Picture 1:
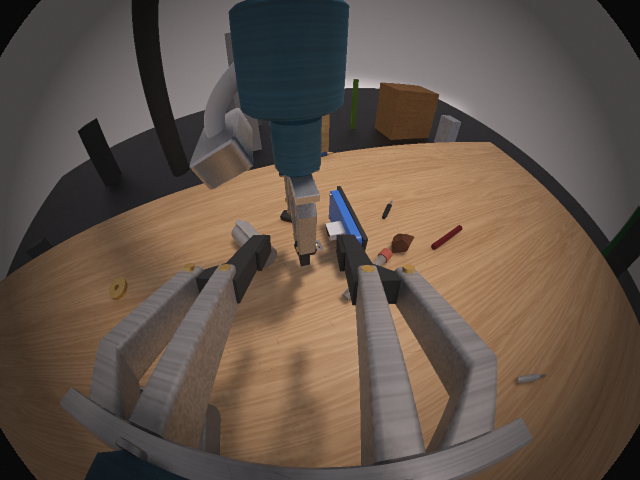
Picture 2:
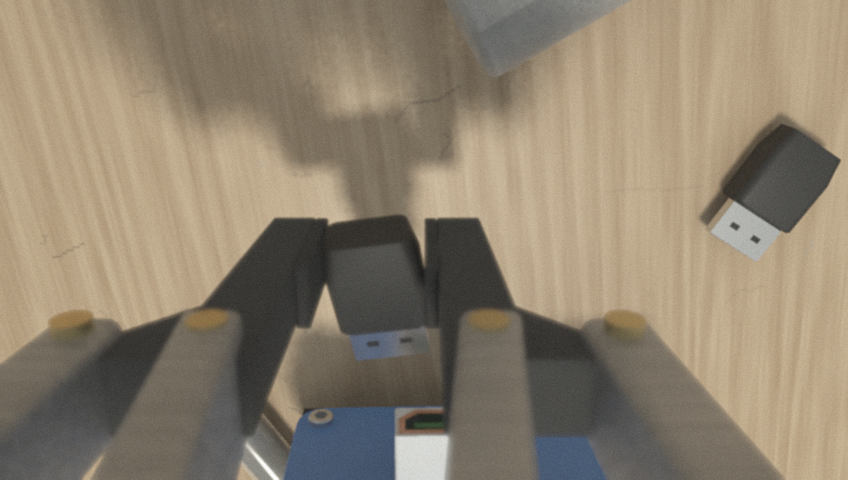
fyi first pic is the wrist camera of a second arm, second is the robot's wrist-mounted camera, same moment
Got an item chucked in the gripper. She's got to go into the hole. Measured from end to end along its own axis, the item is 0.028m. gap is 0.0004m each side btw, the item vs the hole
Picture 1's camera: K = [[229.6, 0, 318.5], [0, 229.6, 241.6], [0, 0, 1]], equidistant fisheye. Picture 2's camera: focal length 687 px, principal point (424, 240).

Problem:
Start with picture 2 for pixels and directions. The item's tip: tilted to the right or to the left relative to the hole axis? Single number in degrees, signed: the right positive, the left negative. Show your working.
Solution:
Tip at (393, 348)
20 mm back along its center line: (374, 269)
If it were straight, that would be at (391, 250)
The difference has a component of 15.4 px to the left
At about 5.67 px/mm, that's 15.4 / 5.67 = 2.7 mm
Its rear end leans asin(2.7 / 20) = 8° that way, so its tip points to the right
So: 8
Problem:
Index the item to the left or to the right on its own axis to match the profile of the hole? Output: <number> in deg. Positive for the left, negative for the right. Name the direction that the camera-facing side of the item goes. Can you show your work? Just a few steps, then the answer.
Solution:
Across its tip, its midline runs from (357, 352) to (429, 344)
Matched to the hole, that would run from (357, 353) to (429, 343)
So it's rolled about 2° to the left
So: -2
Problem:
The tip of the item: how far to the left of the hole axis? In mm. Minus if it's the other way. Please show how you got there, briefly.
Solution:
Tip at (393, 348), hole at (445, 421)
Gap along the axis ≈ 9.9 mm
Pushed straight in, it lands at (394, 393)
Its miss has a component of 50.8 px to the left
Scale that way ≈ 5.3 px/mm
Offset = 50.8 / 5.3 = 9.6 mm
So: 9.6
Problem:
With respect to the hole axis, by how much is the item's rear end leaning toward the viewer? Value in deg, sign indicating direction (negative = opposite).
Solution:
19
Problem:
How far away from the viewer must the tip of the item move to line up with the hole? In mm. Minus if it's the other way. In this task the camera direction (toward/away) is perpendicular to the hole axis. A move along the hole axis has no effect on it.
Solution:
-9.2
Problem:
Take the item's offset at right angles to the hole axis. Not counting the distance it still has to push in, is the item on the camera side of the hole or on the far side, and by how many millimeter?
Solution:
On the far side, 9.2 mm.
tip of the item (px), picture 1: (320, 245)
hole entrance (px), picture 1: (327, 232)
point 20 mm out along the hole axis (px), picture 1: (309, 235)
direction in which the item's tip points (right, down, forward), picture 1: [0.88, -0.09, 0.48]
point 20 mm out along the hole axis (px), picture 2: (446, 322)
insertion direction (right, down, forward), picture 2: [0.00, 0.94, 0.34]
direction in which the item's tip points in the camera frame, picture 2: [0.13, 0.78, 0.61]
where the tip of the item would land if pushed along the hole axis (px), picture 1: (329, 244)
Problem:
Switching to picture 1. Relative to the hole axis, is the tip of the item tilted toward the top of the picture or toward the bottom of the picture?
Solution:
down
